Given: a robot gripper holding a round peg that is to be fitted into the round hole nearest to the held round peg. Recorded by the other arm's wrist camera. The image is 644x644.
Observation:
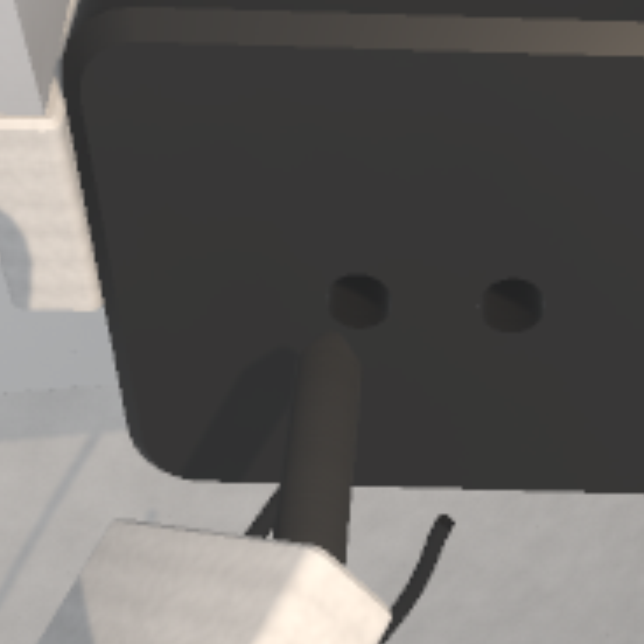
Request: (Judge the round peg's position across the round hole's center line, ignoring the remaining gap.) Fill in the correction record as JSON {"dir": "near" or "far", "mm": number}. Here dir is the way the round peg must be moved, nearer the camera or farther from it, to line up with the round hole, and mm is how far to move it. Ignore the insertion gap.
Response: {"dir": "far", "mm": 2.8}

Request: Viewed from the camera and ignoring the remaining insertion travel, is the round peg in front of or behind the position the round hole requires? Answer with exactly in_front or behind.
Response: in_front

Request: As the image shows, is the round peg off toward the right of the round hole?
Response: No
